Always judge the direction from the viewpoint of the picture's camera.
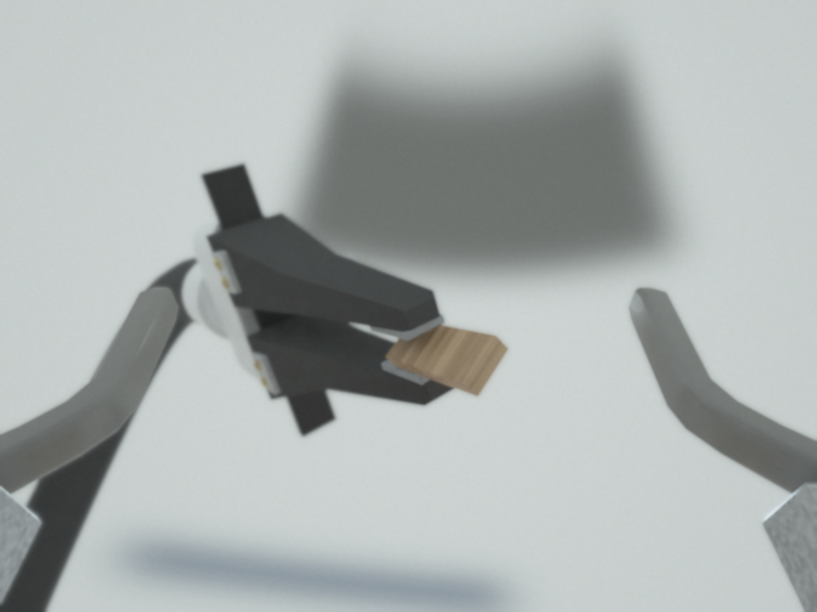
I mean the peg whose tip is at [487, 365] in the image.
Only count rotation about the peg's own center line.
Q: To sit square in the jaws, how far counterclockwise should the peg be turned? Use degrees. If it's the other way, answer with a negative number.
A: -29.8

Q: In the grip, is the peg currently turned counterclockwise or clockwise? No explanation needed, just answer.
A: Counterclockwise
